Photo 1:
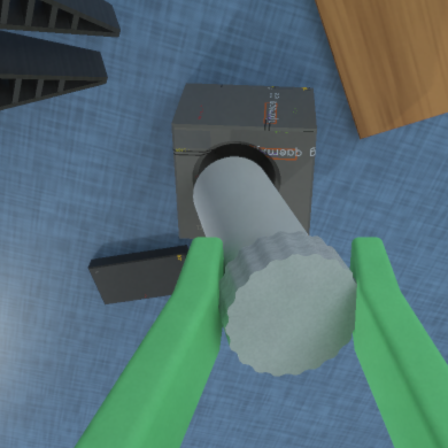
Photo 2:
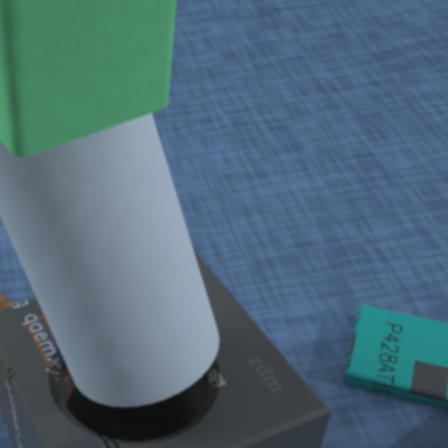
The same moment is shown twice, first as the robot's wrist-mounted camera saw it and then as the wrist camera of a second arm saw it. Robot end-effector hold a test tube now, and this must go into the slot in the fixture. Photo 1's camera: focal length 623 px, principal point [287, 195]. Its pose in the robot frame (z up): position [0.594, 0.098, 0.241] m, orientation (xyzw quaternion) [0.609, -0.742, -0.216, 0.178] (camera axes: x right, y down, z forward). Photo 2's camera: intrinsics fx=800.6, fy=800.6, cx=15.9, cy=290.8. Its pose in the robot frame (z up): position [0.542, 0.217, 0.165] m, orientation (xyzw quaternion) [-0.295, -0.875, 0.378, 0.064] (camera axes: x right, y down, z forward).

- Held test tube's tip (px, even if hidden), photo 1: [231, 192]
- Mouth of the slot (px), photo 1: [236, 180]
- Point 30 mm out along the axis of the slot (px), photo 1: [230, 226]
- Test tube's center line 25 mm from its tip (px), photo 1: [245, 220]
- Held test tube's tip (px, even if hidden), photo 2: [144, 355]
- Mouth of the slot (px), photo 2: [132, 372]
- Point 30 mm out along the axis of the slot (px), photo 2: [131, 263]
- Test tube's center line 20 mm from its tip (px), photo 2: [114, 273]
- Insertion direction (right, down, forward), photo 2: [0.11, 0.70, 0.71]
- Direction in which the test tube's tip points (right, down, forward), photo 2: [0.36, 0.78, 0.52]
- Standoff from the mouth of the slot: 5.8 mm
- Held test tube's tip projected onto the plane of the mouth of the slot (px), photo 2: [144, 374]
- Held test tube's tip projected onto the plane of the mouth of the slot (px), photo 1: [232, 184]
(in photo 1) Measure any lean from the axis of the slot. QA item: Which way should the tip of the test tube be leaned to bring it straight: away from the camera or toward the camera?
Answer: The tip should be leaned 12.0° toward the camera.
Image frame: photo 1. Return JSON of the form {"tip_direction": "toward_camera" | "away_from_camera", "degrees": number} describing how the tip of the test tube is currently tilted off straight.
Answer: {"tip_direction": "away_from_camera", "degrees": 12.0}
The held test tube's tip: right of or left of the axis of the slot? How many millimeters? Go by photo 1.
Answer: 1.3 mm left
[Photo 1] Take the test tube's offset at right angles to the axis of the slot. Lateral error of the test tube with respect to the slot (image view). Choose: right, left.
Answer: Left
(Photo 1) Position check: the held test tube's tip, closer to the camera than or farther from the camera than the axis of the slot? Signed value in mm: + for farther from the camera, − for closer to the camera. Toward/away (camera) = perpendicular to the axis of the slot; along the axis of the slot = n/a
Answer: 2.0
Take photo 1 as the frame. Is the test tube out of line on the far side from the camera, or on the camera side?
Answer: On the far side from the camera, 2.0 mm.
